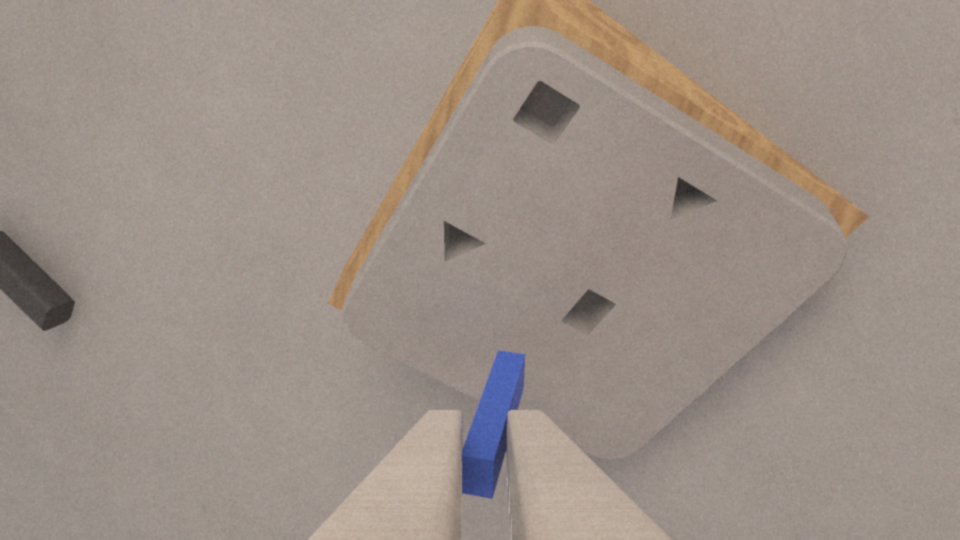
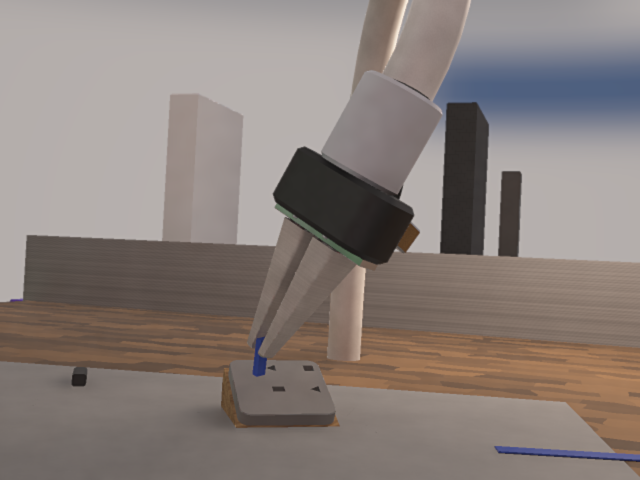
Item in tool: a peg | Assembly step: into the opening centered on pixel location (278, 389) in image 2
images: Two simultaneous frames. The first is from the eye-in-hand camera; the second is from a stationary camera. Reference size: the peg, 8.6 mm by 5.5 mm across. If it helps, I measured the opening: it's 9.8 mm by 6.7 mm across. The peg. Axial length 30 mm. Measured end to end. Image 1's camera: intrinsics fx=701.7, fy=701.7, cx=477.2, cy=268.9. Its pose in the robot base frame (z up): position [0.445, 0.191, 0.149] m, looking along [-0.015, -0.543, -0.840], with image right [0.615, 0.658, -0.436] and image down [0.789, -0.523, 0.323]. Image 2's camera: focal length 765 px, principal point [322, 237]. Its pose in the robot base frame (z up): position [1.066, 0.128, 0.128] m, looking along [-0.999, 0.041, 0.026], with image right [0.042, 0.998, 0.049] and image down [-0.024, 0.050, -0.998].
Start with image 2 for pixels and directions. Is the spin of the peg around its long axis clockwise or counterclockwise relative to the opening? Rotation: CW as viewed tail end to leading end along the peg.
counterclockwise
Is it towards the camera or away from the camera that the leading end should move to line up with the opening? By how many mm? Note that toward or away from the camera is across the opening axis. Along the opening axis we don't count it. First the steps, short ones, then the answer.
Image 2: leading end at [258, 374], opening at [278, 389]
Image 1: leading end at [511, 369], opening at [588, 312]
Let g be the gap along the axis, d the offset away from image 2's camera, and s the offset to the right in image 2
s ≈ -17.1 mm
In image 2 it looks 8.7 mm out along the axis: 0.84 g + 0.55 d + 0.01 s = 8.7
In image 1 it looks 10.7 mm out along the axis: 0.61 g - 0.62 d - 0.49 s = 10.7
Solving: g = 7.9 mm, d = 4.0 mm
=> towards, 4.0 mm
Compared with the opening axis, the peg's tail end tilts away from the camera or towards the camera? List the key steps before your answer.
Leading end at [258, 374]
30 mm back along its center line: [262, 338]
If it were straight, that would be at [263, 341]
The difference has a component of 3.1 px away from the camera
At about 0.65 px/mm, that's 3.1 / 0.65 = 4.8 mm
Its tail end leans asin(4.8 / 30) = 9° that way, so its leading end points towards the camera
=> away
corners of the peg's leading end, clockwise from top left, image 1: [498, 350], [525, 354], [523, 388], [497, 384]
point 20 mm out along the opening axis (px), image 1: [592, 381]
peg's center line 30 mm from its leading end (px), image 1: [476, 476]
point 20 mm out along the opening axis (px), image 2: [282, 367]
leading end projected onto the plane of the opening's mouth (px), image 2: [257, 383]
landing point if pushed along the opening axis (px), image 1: [513, 344]
